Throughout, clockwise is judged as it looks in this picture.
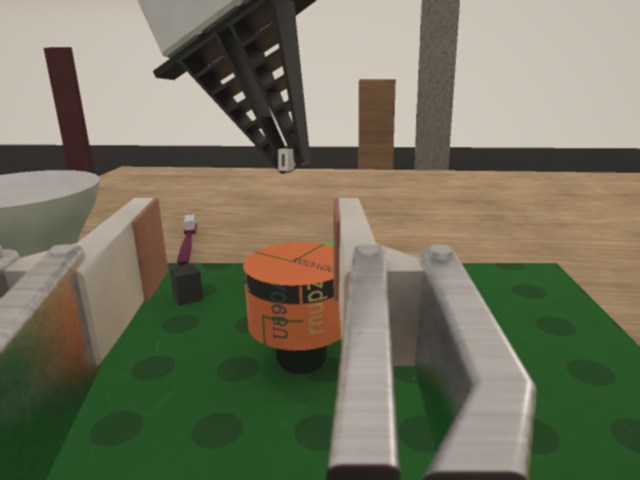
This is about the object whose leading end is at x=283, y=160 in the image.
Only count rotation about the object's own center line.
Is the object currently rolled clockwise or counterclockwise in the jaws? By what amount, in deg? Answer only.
28 degrees clockwise
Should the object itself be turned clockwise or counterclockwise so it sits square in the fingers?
counterclockwise
